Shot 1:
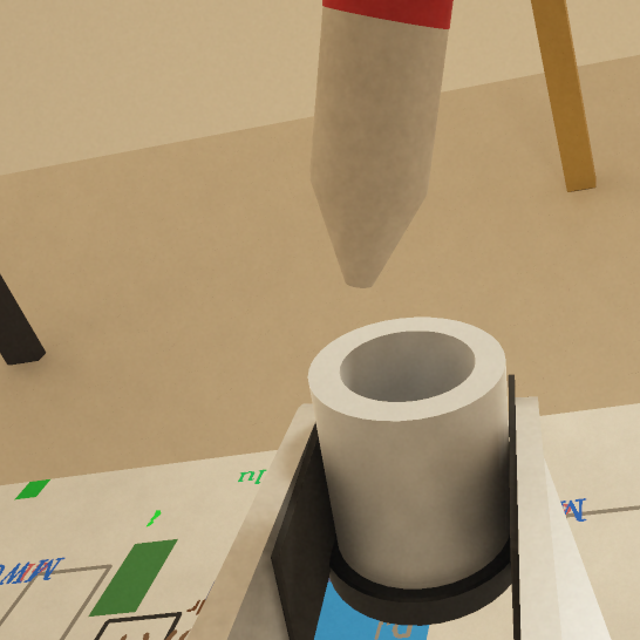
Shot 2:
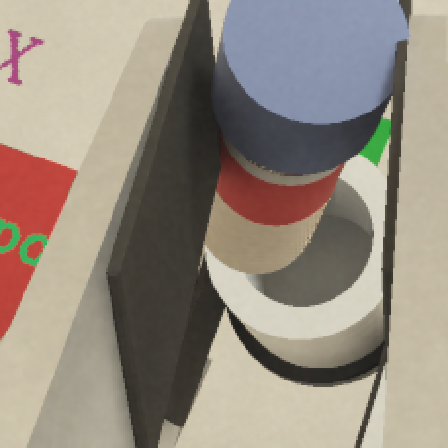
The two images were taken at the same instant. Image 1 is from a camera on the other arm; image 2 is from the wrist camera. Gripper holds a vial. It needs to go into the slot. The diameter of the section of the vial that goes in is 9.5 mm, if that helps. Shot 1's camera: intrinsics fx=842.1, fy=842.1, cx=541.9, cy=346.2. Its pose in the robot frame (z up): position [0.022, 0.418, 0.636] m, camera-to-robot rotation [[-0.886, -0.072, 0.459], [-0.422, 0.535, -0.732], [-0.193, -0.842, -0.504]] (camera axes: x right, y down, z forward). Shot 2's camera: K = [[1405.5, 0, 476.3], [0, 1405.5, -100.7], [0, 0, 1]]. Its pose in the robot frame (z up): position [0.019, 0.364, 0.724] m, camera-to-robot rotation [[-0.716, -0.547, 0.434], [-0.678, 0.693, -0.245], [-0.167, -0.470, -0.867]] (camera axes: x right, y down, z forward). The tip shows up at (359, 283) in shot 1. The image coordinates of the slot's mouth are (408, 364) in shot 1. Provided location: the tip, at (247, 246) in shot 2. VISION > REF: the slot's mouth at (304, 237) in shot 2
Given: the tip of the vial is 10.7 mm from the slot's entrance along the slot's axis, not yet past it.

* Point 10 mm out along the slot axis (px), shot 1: (397, 269)
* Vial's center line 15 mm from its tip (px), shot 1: (377, 104)
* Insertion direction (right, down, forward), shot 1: [0.01, 0.86, 0.51]
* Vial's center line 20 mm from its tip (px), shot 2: (273, 169)
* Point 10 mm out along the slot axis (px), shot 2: (293, 212)
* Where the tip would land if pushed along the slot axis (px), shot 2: (263, 270)
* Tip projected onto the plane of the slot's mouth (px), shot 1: (373, 387)
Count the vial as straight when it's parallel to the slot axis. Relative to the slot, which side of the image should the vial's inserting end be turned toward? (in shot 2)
Right
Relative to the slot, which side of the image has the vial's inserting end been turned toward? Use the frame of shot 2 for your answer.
Left
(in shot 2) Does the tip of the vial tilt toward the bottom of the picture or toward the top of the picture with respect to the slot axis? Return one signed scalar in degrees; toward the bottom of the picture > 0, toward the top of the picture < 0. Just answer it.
5.1
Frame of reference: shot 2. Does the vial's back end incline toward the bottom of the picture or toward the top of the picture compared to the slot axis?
Up
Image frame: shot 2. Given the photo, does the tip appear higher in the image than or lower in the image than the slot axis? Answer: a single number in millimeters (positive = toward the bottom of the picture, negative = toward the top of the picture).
3.1
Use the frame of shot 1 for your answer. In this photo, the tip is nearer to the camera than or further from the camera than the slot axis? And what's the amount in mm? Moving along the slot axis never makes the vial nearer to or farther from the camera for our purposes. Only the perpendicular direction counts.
3.5 mm nearer
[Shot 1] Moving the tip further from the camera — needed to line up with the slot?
Yes
